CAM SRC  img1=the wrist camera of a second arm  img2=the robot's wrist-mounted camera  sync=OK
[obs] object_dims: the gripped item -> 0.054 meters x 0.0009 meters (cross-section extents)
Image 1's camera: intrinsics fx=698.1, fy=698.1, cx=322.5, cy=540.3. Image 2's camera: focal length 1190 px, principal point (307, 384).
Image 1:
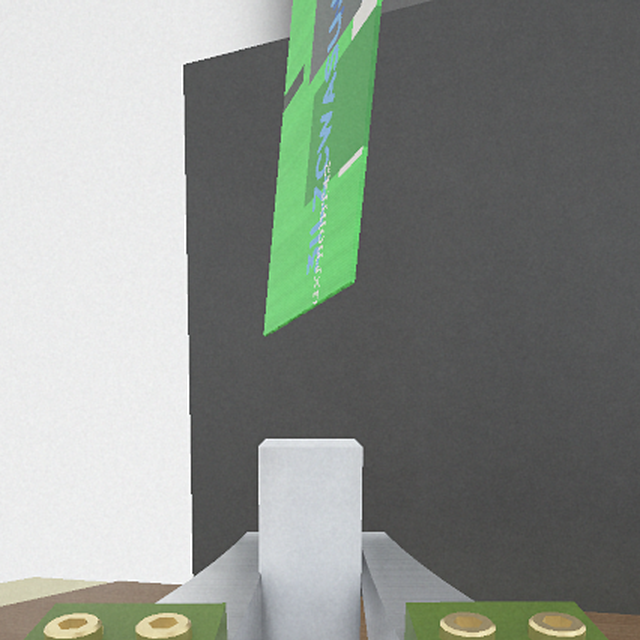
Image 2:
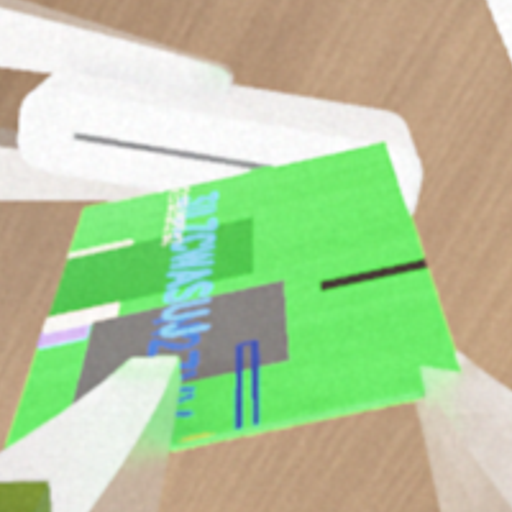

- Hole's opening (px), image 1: (318, 440)
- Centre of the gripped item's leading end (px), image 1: (301, 314)
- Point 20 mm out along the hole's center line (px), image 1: (319, 337)
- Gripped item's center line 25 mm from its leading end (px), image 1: (312, 188)
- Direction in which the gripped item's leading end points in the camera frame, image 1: [-0.10, 0.99, 0.08]
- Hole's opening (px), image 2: (213, 159)
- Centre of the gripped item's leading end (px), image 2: (234, 176)
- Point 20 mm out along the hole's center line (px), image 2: (205, 185)
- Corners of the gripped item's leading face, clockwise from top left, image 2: (92, 205), (378, 141), (379, 146), (93, 210)
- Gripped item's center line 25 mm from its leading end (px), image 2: (233, 230)
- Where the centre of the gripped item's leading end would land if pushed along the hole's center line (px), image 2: (242, 144)
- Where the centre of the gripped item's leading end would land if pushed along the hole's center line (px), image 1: (300, 440)

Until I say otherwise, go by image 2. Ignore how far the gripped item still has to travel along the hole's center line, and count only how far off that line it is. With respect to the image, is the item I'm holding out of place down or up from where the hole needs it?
up

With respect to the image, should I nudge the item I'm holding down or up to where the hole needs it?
down

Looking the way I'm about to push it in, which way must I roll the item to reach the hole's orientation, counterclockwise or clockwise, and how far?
Clockwise, 22°.

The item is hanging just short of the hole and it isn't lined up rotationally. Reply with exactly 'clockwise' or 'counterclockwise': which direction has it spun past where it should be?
counterclockwise

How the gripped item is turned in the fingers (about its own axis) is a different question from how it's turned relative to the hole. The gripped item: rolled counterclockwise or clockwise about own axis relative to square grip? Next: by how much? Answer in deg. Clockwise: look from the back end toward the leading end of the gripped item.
Counterclockwise, 12°

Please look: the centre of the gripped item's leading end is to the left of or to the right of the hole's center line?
Right

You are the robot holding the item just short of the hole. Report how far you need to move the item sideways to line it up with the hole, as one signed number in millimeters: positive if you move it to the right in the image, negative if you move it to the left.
-5.7 mm

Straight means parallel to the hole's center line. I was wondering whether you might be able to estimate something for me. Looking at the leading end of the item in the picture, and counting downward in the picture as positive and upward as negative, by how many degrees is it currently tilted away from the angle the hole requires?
-6°

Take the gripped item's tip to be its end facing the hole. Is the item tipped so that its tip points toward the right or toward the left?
Its tip points toward the left.

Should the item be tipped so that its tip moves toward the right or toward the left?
Its tip should move toward the right.
